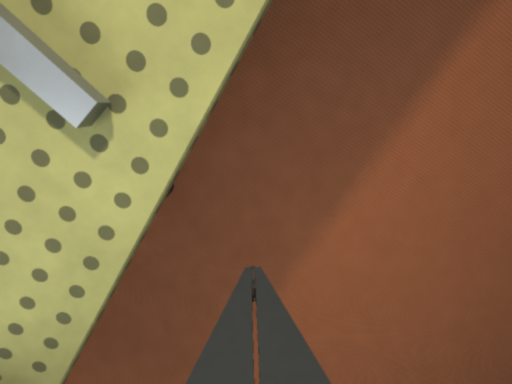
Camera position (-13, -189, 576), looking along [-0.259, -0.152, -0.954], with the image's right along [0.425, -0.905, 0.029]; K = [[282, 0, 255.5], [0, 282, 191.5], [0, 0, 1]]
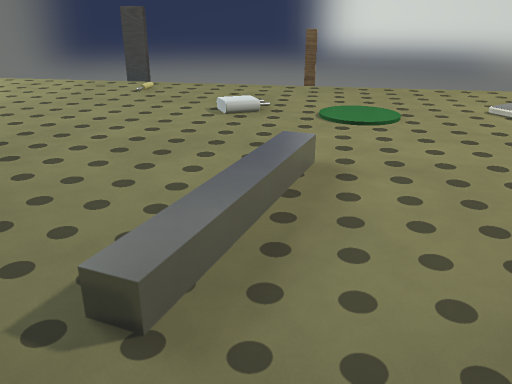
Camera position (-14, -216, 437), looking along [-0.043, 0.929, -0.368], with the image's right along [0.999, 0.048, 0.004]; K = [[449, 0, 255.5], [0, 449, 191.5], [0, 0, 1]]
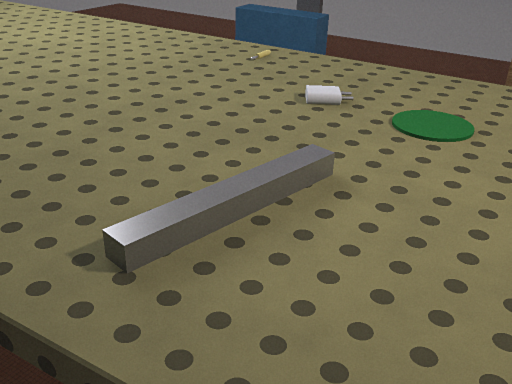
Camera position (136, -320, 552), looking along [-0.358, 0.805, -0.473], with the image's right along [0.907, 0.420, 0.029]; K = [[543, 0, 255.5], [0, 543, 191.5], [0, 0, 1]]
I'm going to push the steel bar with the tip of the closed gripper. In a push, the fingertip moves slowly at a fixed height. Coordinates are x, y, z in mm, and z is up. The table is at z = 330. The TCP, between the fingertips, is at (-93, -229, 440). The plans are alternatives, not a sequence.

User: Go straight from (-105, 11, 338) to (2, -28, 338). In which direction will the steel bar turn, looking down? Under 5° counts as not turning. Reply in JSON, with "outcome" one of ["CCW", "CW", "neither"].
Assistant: {"outcome": "CCW"}

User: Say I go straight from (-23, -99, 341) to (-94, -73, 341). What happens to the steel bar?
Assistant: It slides, and turns clockwise by about 15° (seen from above).

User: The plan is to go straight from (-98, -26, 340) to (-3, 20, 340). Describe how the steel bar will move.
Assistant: It slides, and turns counterclockwise by about 25° (seen from above).

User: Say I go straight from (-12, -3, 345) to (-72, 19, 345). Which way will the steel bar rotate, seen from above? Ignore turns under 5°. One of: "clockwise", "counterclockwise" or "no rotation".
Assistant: clockwise

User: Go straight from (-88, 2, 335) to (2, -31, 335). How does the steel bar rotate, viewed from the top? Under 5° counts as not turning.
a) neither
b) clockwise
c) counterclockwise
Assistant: c

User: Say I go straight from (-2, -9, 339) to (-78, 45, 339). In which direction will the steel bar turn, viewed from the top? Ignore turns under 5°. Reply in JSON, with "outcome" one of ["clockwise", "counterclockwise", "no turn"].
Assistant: {"outcome": "clockwise"}

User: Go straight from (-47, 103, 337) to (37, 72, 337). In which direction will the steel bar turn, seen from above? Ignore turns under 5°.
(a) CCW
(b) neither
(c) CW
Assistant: c

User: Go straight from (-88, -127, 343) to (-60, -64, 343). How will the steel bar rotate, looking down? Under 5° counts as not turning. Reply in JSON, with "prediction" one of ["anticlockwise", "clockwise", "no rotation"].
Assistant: {"prediction": "no rotation"}

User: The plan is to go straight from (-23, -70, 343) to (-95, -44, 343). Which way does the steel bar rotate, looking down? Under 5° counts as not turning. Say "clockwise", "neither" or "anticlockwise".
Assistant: clockwise
